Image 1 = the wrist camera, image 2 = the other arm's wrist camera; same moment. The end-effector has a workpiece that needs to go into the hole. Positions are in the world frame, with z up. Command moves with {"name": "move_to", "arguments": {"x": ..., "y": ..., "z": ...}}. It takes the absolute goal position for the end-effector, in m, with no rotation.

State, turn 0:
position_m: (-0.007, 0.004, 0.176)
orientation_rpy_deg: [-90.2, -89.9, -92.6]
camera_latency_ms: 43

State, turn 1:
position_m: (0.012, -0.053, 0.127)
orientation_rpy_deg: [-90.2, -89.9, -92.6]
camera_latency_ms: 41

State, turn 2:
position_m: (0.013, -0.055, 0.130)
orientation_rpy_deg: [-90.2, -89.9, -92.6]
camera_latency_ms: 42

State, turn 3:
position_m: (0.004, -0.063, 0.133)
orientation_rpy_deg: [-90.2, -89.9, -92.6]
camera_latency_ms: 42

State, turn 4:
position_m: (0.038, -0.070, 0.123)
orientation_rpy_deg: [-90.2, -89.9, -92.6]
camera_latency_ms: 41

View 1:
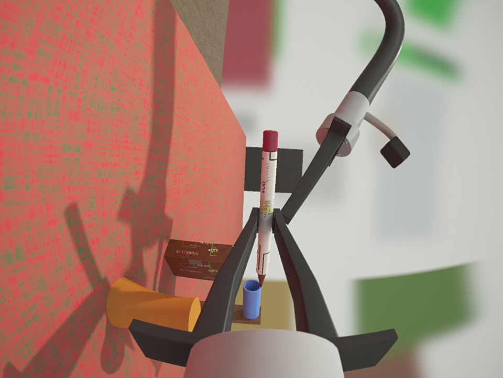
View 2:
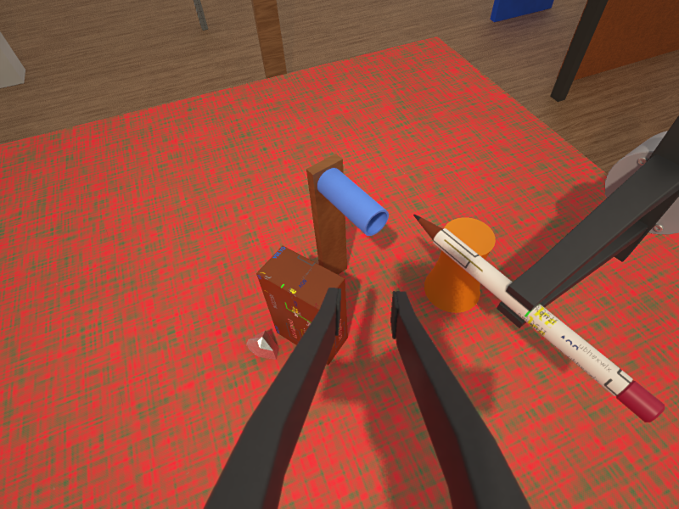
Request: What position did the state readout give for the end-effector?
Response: (0.038, -0.070, 0.123)
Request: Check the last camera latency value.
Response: 41 ms
